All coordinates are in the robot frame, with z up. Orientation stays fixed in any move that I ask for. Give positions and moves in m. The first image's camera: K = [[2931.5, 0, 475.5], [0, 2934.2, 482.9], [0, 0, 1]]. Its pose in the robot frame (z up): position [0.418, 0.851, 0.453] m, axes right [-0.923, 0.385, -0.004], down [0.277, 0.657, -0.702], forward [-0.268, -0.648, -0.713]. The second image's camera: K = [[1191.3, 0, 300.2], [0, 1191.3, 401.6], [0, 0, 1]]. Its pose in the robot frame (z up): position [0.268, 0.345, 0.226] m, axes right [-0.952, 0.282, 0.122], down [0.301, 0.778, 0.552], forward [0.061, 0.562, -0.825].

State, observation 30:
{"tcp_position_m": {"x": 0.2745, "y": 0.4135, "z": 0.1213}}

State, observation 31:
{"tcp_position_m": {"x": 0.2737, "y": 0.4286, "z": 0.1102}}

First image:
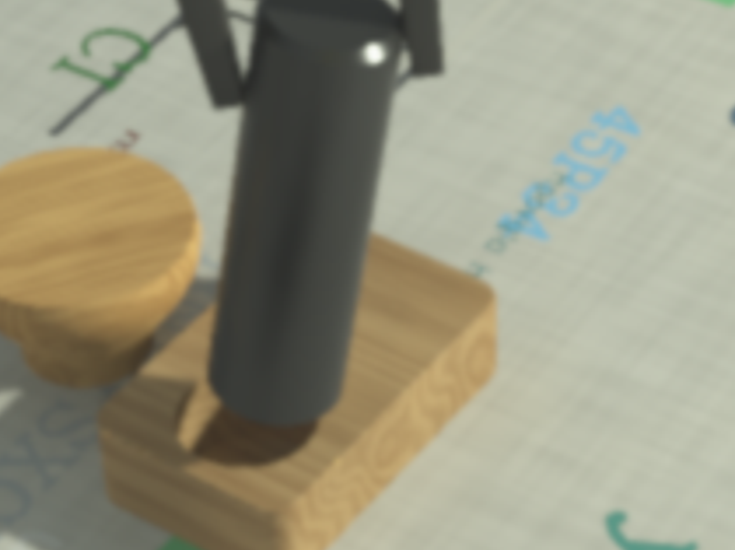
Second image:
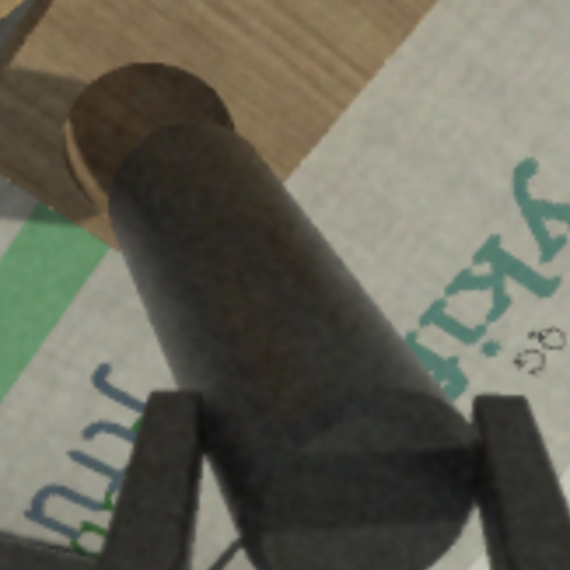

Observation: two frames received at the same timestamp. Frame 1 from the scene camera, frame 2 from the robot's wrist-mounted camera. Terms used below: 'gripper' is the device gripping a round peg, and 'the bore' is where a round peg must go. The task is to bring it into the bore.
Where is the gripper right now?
{"x": 0.2737, "y": 0.4286, "z": 0.1102}
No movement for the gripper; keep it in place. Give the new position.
{"x": 0.2737, "y": 0.4286, "z": 0.1102}
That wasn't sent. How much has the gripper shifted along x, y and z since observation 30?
{"x": -0.0008, "y": 0.0151, "z": -0.0111}
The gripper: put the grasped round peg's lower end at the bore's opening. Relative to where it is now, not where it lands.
{"x": 0.0045, "y": -0.0062, "z": -0.0129}
